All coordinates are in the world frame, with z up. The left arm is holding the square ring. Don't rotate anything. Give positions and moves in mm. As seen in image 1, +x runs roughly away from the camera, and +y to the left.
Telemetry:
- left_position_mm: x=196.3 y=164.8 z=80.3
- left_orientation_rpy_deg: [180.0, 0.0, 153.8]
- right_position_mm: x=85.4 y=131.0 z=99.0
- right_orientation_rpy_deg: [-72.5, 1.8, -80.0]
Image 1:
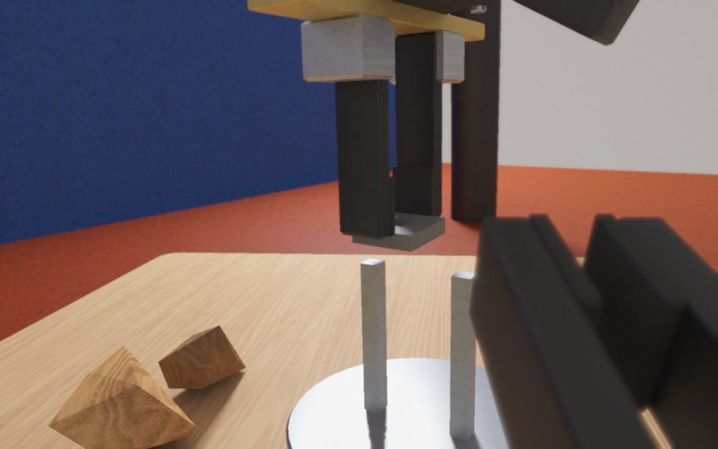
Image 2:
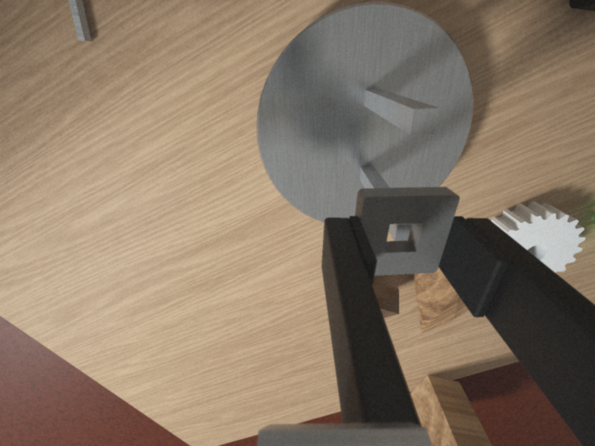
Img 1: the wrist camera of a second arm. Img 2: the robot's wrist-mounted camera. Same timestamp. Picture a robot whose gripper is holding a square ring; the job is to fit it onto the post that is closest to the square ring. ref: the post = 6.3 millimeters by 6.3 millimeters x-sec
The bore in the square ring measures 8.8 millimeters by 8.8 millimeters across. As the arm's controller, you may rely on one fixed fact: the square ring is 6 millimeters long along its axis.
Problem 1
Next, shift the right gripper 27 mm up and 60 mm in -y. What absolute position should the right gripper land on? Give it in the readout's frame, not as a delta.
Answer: x=85.4 y=71.0 z=126.0
